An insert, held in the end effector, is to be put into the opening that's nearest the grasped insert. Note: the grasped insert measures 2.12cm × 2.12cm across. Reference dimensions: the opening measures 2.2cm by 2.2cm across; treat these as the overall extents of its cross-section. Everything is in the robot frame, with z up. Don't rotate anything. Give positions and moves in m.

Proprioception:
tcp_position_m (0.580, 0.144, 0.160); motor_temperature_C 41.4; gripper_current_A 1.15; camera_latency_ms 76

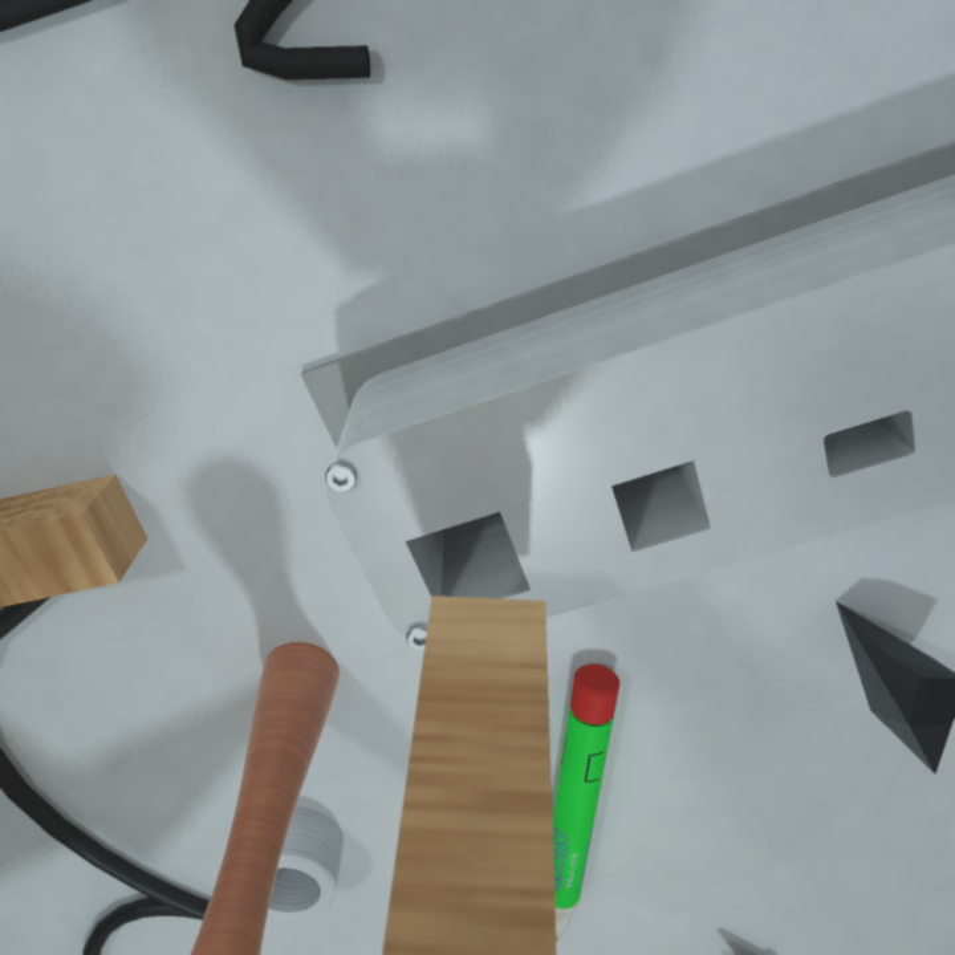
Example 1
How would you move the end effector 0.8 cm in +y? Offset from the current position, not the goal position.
(0.000, 0.008, 0.000)
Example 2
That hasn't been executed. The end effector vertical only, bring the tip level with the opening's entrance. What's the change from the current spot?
(0.000, 0.000, -0.027)
